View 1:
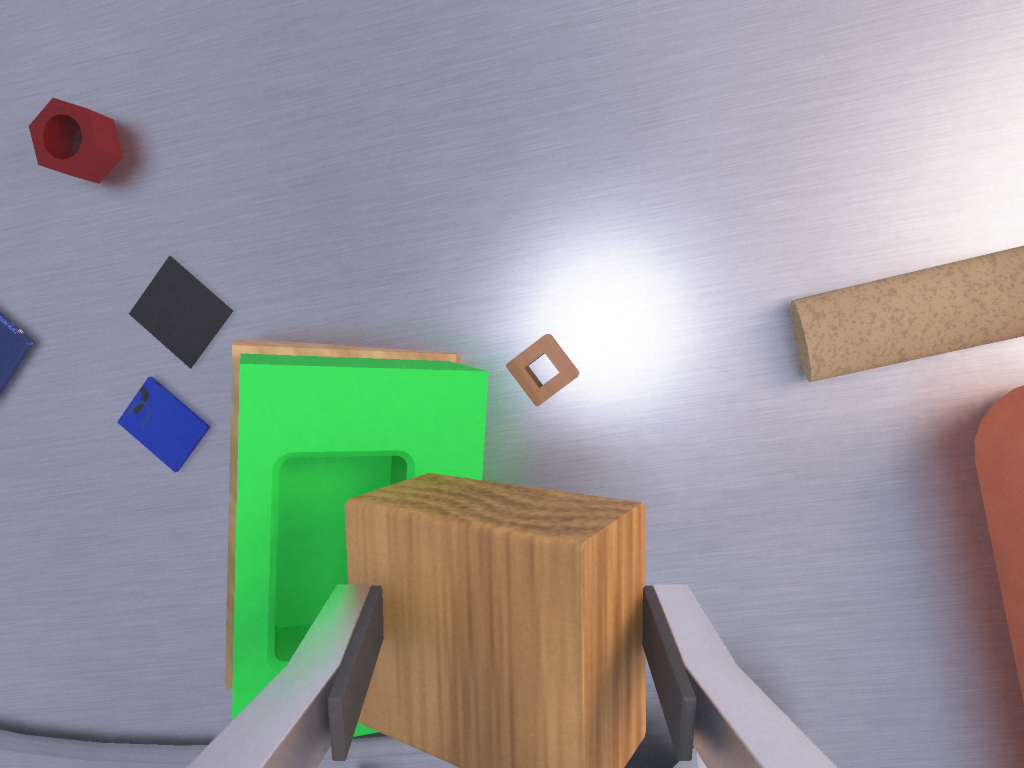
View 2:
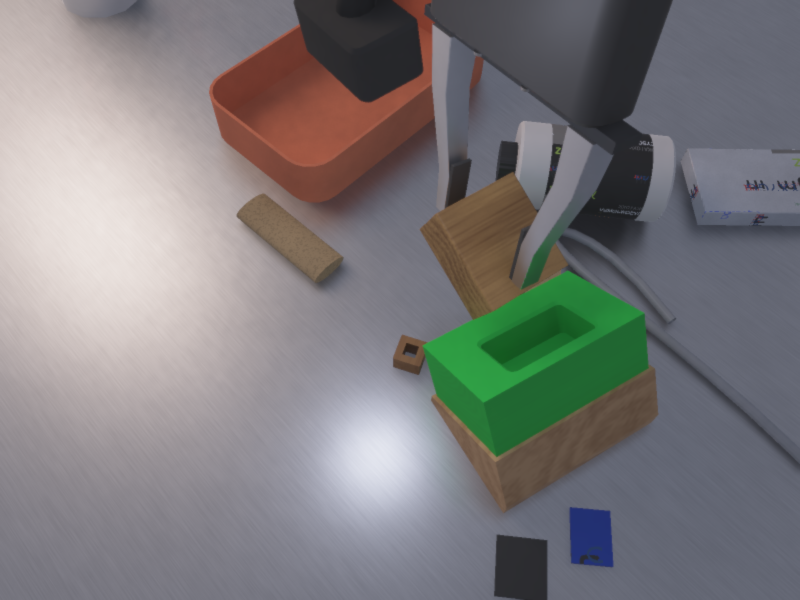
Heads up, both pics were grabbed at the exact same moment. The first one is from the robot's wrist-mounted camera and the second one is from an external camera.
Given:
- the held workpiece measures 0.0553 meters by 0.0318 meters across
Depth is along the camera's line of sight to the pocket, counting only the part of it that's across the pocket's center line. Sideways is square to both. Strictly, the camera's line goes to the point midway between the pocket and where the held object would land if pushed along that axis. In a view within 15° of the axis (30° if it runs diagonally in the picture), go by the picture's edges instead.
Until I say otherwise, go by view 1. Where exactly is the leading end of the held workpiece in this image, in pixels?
[395, 590]
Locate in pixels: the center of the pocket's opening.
[343, 559]
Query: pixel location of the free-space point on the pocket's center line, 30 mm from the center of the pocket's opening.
[360, 604]
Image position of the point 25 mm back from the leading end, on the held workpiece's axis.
[474, 611]
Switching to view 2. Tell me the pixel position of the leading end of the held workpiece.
[520, 292]
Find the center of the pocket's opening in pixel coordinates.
[536, 334]
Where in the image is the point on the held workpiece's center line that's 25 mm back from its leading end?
[497, 255]
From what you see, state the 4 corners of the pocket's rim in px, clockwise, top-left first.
[478, 343], [558, 300], [597, 324], [512, 371]
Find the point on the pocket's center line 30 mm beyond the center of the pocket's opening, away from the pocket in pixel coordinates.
[529, 291]
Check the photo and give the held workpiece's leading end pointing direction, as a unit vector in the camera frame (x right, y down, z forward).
[0.51, 0.86, -0.01]
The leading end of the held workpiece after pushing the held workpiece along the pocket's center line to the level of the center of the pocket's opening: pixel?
[526, 327]
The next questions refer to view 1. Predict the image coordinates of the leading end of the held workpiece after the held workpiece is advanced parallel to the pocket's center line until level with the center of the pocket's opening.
[377, 556]
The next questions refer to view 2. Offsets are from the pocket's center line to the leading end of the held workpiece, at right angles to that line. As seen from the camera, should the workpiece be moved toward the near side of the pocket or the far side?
near
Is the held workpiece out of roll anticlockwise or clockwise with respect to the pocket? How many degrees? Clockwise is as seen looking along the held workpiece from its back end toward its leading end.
4° anticlockwise
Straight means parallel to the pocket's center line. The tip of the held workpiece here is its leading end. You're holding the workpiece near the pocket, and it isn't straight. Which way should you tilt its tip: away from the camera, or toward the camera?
away
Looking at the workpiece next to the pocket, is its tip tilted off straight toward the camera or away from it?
Its tip is tilted off toward the camera.
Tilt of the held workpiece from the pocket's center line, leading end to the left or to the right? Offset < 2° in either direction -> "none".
Right
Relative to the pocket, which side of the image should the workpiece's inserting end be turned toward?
Left
